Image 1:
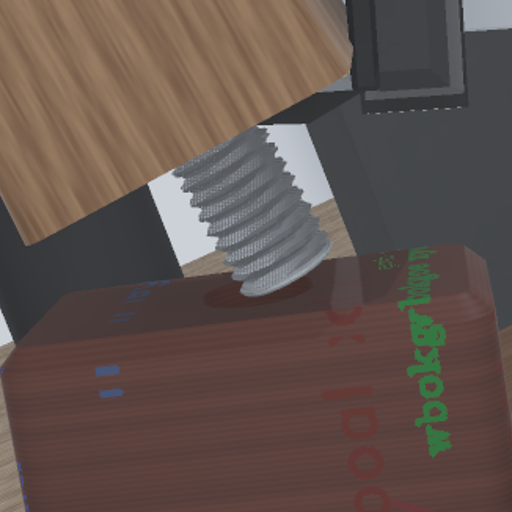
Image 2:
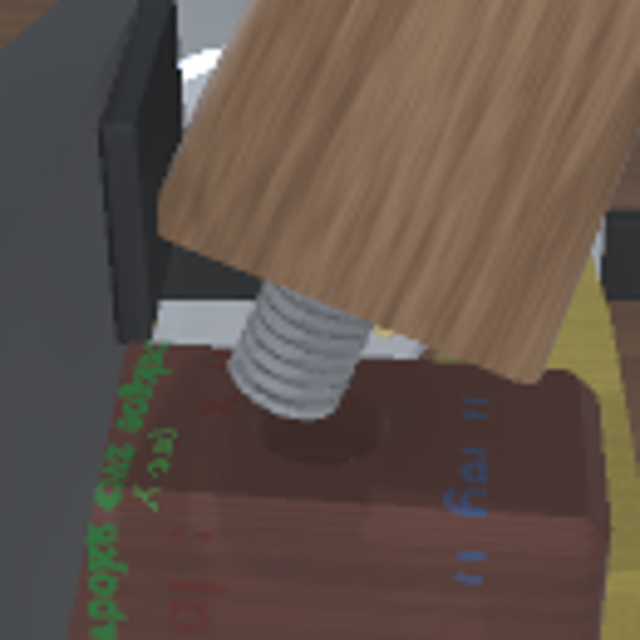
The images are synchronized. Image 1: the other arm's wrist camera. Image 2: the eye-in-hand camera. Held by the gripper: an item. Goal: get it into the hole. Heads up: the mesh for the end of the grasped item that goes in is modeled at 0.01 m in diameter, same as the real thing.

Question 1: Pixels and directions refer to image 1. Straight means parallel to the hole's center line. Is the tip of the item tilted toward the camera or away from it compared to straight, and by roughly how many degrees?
Away from the camera, 2°
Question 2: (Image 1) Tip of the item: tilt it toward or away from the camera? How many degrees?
Toward, 2°
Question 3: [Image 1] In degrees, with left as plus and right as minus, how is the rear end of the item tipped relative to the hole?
+20°
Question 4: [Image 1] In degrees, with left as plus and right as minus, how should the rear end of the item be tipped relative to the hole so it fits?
-20°
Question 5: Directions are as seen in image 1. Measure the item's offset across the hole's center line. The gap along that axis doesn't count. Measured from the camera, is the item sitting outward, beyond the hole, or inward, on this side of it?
Inward
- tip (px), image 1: (288, 270)
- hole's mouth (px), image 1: (257, 291)
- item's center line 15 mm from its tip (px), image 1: (208, 133)
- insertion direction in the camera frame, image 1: [0.16, 0.98, 0.12]
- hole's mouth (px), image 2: (321, 423)
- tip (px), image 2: (282, 384)
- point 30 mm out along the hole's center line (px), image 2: (337, 87)
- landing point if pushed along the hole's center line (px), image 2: (281, 406)
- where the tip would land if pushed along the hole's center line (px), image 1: (292, 291)
